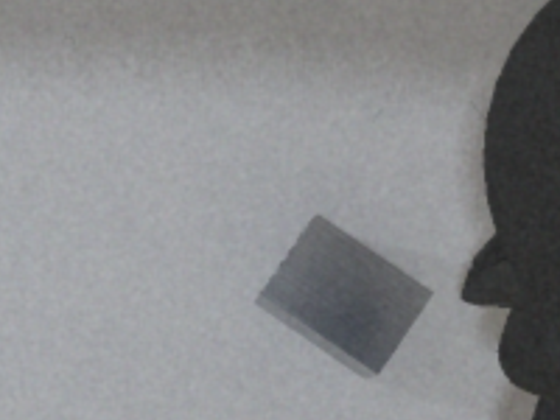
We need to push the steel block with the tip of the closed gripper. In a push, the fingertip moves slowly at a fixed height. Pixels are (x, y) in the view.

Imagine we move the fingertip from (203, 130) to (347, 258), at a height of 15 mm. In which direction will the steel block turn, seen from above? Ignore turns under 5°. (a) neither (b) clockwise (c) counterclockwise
b
